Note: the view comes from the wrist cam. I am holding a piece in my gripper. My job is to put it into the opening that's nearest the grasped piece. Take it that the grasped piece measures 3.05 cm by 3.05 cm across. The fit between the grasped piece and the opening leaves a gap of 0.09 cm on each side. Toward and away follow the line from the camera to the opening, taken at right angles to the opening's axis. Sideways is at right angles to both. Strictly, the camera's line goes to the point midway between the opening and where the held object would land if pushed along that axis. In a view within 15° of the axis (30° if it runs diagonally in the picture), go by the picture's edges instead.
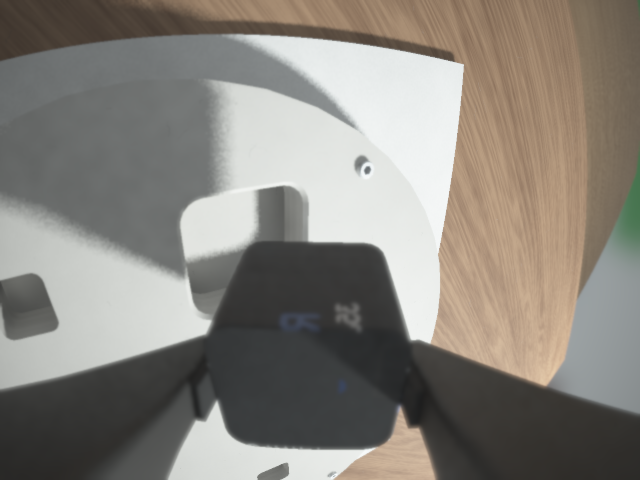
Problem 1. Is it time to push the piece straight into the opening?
No. Tilt the piece's back end 26° right and 22° away from the camera, pivoting on its leading end. Move the piece 2.9 mm left and 7.8 mm towards the camera. Then push it straight in.
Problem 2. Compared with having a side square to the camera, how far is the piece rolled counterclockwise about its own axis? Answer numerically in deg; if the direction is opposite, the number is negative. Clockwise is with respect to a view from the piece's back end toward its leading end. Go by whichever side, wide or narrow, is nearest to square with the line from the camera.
+3
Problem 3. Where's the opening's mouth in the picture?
(249, 253)
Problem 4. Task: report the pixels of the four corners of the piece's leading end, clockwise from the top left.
(242, 241), (386, 243), (373, 352), (254, 350)
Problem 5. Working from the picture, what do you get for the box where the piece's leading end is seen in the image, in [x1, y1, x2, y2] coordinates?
[242, 241, 386, 352]
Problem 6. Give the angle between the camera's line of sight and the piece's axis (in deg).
34
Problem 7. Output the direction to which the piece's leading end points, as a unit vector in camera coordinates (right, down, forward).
[0.02, -0.41, 0.91]
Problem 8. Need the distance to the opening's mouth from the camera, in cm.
9.0 cm
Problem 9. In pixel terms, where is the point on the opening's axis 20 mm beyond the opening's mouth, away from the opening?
(285, 293)
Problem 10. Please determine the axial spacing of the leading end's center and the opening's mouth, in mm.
20.3
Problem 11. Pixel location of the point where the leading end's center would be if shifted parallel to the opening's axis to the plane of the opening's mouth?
(274, 264)
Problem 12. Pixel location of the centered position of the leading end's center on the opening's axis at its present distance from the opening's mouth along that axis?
(285, 294)
